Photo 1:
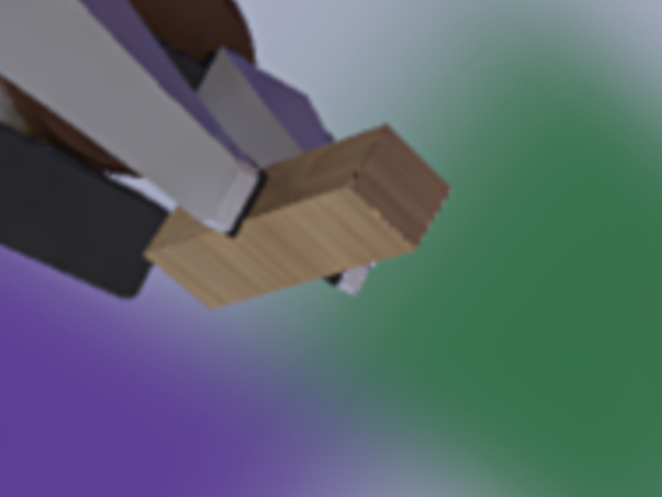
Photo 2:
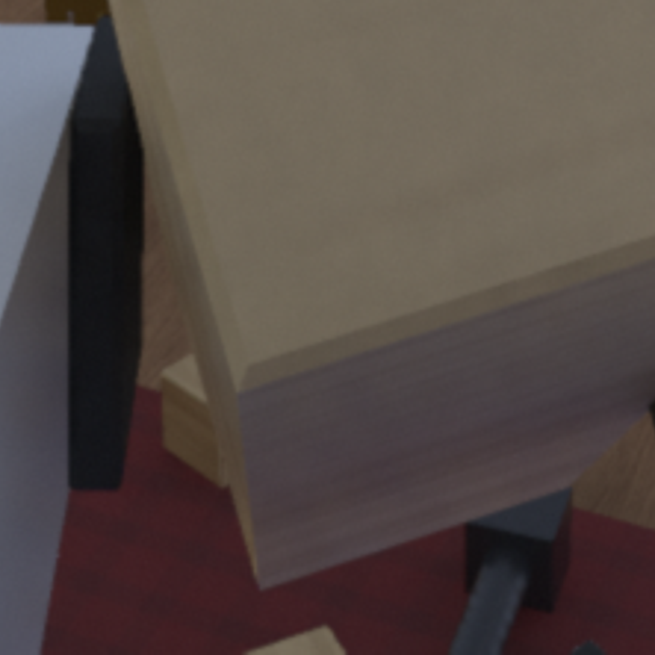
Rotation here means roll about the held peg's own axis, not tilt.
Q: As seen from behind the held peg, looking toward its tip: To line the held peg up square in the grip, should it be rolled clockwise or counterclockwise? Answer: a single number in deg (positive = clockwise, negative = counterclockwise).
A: 18
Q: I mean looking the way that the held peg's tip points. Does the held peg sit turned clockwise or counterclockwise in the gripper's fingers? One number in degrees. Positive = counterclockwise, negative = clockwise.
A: 18
